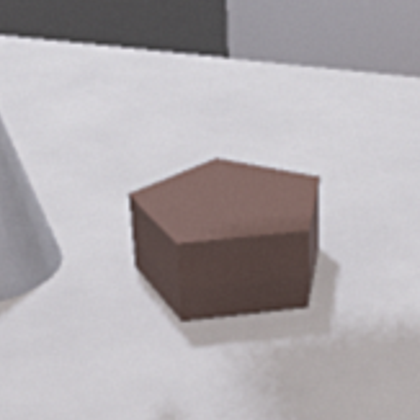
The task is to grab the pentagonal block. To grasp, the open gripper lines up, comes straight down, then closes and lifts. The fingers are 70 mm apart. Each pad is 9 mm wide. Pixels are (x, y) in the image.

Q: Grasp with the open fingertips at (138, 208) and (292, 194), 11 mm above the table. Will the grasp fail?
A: Yes
